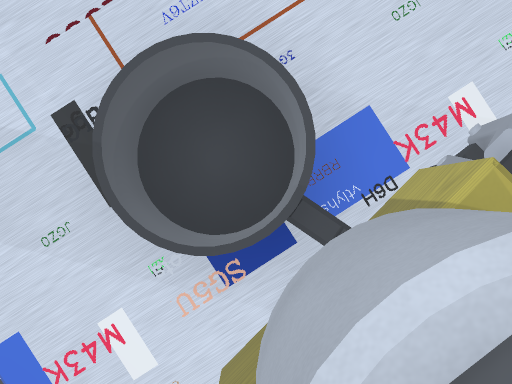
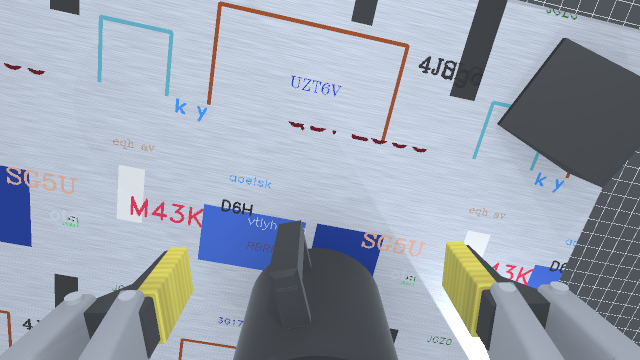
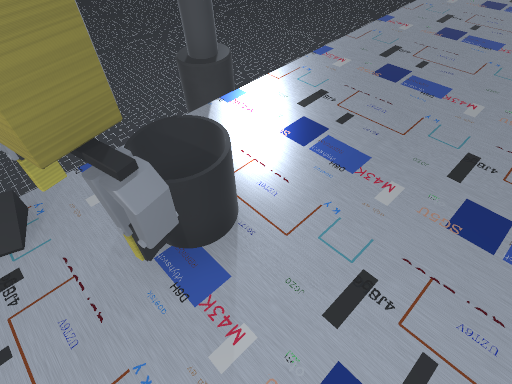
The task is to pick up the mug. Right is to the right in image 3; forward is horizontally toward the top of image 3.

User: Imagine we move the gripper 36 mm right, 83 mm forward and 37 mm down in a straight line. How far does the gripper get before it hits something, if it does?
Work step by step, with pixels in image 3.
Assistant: Path of the gripper's tip: (97, 211) to (183, 166)
Height above the table: 75 mm to 39 mm
After 52 mm, a finger hits the mug at (198, 176).
Answer: About 52 mm
